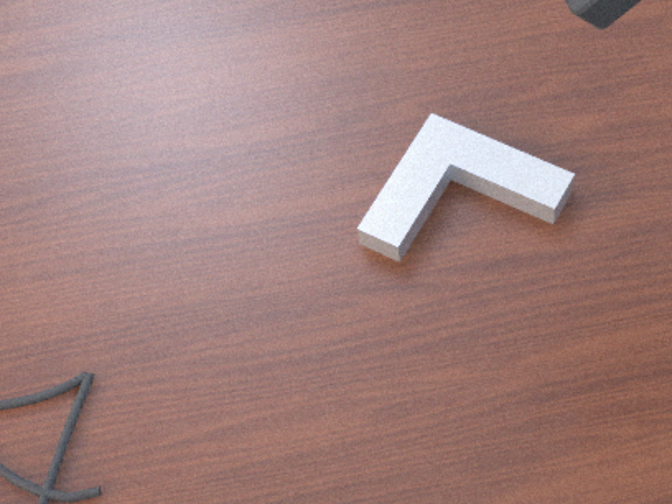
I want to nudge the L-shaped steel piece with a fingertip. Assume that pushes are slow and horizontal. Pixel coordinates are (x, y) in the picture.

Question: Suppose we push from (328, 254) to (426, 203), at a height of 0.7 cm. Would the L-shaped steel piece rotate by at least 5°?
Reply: No
